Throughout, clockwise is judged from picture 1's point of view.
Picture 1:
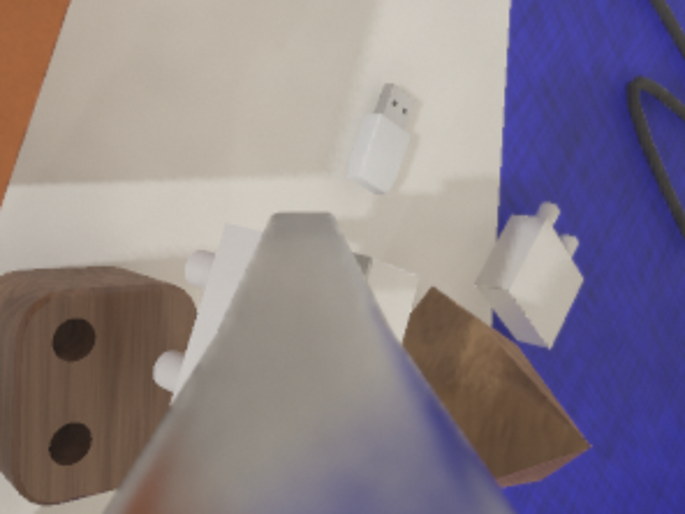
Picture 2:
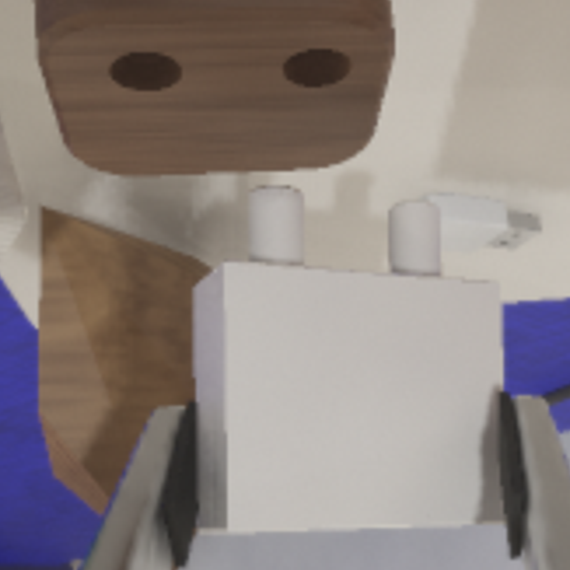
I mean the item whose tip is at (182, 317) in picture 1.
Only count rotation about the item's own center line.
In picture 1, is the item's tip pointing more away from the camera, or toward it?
away
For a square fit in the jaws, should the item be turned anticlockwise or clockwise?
anticlockwise
